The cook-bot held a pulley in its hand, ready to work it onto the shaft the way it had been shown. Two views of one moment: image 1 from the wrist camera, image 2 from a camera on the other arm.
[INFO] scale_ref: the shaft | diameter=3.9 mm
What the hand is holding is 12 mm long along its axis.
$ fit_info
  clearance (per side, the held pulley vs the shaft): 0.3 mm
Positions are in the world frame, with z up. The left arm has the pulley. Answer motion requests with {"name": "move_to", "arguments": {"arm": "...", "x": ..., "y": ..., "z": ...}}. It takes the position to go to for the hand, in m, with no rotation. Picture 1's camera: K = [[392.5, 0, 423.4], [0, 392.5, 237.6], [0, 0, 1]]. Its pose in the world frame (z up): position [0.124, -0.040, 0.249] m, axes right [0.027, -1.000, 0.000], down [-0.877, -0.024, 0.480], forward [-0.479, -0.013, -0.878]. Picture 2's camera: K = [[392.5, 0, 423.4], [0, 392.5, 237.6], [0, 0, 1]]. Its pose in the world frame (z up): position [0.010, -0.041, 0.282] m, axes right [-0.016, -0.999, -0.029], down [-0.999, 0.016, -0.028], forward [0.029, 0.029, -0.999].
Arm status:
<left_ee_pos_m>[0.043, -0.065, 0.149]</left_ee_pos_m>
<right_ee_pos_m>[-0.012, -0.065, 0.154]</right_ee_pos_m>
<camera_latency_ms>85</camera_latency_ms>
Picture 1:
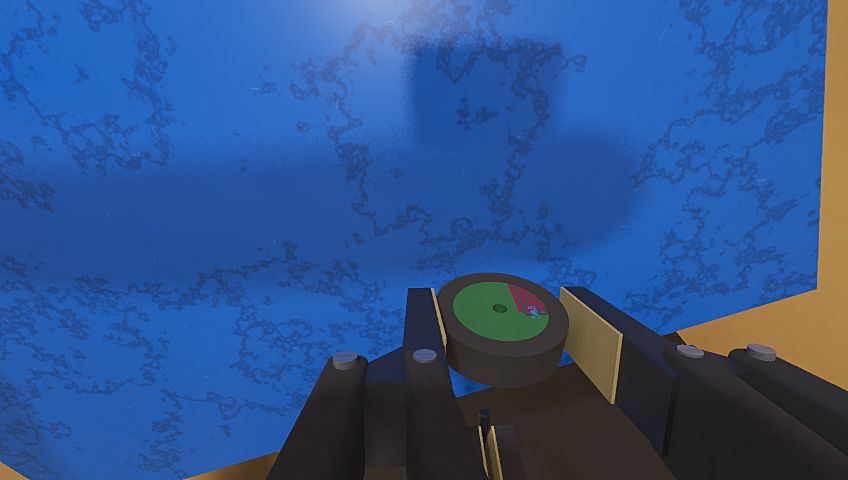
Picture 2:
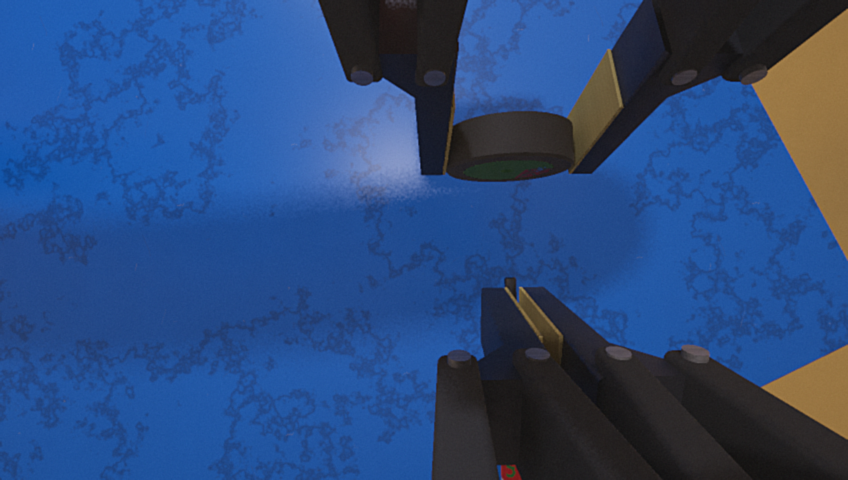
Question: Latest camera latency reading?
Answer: 85 ms

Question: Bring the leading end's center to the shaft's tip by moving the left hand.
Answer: {"name": "move_to", "arguments": {"arm": "left", "x": 0.008, "y": -0.065, "z": 0.150}}
